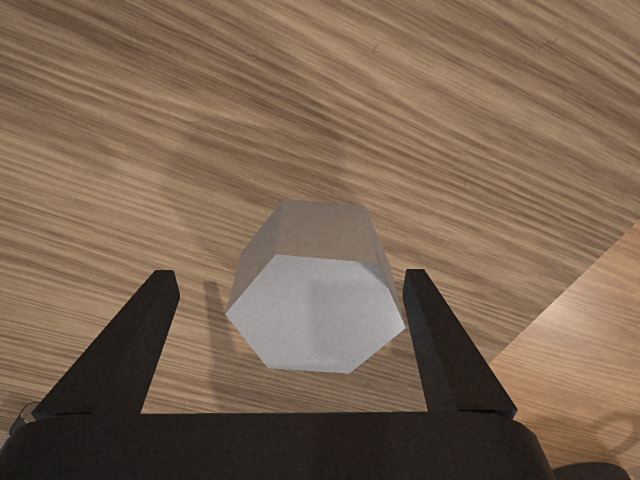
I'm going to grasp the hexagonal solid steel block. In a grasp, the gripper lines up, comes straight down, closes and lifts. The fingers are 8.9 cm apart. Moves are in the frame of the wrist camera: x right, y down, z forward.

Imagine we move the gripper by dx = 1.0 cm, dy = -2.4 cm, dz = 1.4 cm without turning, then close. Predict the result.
It slips out of the fingers as they lift.
